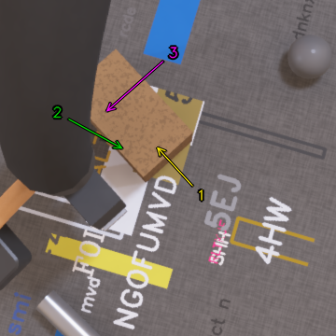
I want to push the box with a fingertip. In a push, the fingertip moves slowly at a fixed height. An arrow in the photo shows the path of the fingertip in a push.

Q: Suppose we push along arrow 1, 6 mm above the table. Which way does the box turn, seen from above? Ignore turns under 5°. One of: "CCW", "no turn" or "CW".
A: no turn
